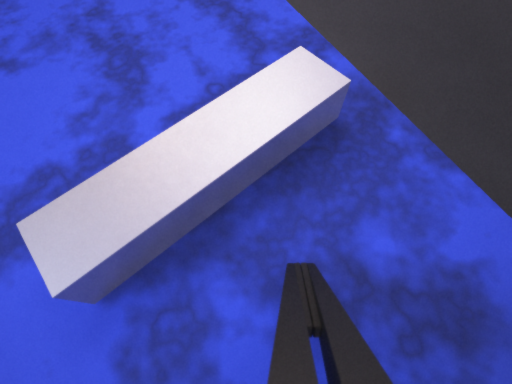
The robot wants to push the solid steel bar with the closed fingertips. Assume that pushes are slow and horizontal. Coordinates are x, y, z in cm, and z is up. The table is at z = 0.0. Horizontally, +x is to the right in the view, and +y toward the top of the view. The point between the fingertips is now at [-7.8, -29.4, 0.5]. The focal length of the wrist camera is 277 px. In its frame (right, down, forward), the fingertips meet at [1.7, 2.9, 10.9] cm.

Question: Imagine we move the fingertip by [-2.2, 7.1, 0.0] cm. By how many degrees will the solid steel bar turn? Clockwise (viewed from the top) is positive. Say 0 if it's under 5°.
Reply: -21

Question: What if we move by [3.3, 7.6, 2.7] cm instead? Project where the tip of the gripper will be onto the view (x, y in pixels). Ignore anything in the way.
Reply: [371, 72]
